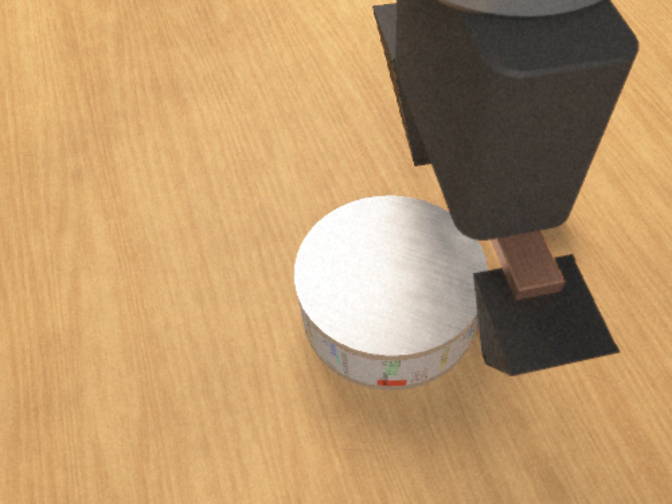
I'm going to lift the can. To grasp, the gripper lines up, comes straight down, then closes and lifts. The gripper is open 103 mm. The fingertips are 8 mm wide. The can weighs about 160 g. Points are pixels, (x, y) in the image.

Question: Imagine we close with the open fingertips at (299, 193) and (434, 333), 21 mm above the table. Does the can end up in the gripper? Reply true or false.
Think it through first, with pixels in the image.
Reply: Way in: a finger hits the can at (444, 312).
Answer: false
